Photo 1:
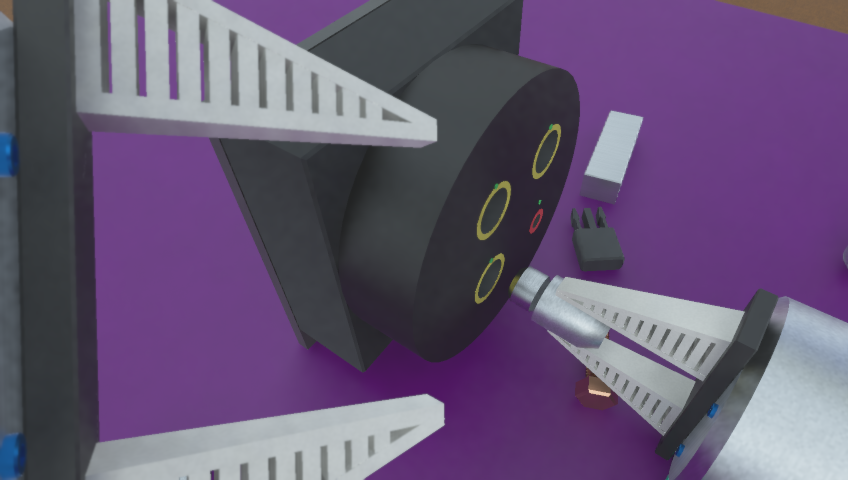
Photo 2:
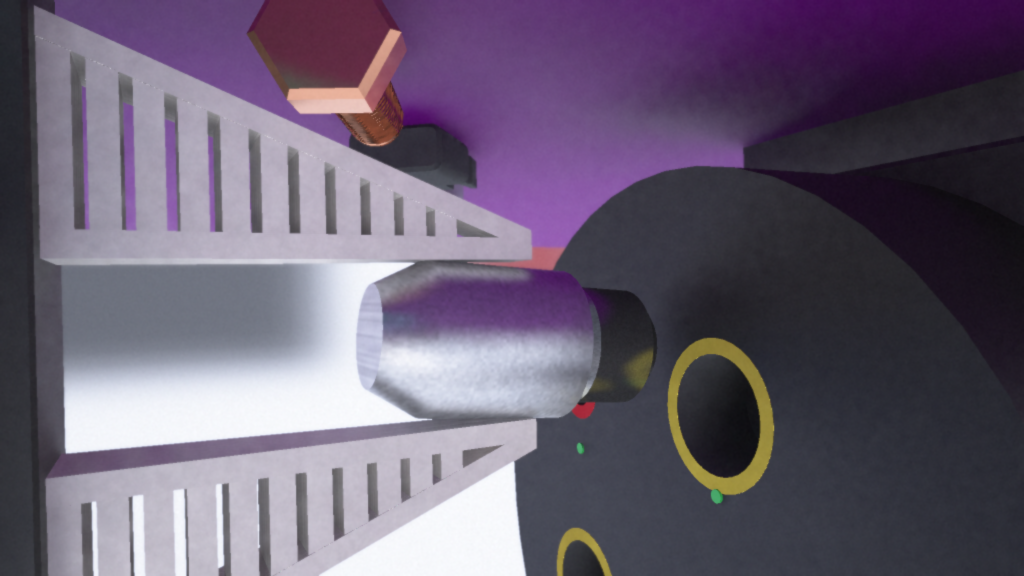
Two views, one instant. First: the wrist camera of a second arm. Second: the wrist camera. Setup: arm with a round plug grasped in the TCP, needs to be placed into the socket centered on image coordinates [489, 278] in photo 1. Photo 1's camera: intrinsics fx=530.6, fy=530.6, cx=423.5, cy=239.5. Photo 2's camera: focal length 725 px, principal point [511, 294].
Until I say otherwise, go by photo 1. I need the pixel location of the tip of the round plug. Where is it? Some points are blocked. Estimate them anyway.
[515, 280]
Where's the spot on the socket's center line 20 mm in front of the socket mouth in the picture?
[533, 301]
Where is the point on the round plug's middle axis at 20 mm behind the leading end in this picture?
[557, 305]
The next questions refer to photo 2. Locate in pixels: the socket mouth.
[715, 415]
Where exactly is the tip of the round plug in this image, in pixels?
[633, 346]
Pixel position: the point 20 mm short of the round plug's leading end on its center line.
[518, 342]
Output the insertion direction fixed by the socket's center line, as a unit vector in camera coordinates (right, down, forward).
[0.91, -0.02, 0.42]
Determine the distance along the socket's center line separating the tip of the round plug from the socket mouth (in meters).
0.0059
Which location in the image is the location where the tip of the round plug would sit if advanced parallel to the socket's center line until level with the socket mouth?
[664, 344]
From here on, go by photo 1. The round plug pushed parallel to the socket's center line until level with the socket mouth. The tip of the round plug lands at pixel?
[503, 274]
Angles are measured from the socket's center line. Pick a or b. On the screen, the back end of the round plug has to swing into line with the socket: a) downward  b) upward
b
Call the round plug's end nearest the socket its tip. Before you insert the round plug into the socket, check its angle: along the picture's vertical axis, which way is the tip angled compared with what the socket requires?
Up
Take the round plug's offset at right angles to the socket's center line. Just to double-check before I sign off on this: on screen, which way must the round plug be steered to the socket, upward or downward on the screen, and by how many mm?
Downward, 4.1 mm
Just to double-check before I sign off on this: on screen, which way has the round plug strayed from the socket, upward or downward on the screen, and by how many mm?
Upward, 4.1 mm
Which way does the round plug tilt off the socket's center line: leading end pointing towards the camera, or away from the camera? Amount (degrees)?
4 degrees towards
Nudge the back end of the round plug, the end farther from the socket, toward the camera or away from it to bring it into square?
Toward the camera
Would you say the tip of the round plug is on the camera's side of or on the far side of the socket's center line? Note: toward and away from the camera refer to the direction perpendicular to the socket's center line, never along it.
far side
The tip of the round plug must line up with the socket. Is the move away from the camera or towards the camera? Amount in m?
0.0145 m towards
